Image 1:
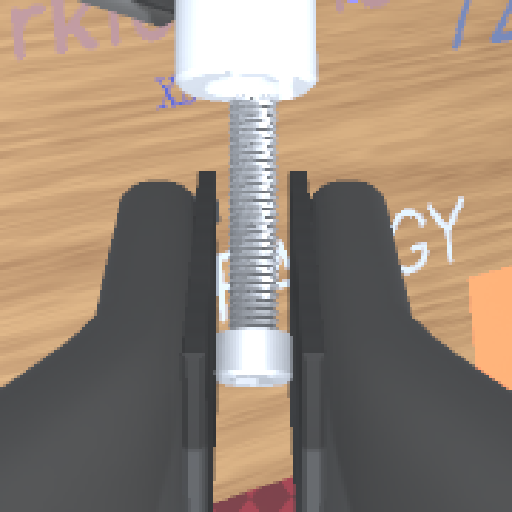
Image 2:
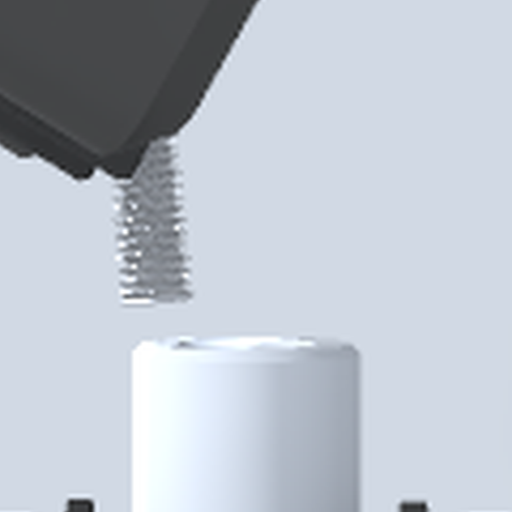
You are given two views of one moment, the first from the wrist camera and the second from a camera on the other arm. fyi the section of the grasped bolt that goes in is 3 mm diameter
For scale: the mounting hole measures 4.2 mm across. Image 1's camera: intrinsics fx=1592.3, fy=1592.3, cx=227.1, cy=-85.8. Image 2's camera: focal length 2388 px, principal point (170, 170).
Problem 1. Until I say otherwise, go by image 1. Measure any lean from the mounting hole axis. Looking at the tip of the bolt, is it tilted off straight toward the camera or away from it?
Away
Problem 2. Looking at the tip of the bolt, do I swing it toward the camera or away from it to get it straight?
Toward
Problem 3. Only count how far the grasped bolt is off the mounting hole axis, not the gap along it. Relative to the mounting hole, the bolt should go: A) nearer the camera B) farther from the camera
B
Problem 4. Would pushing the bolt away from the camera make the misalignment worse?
No
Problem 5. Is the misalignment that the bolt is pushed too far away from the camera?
No
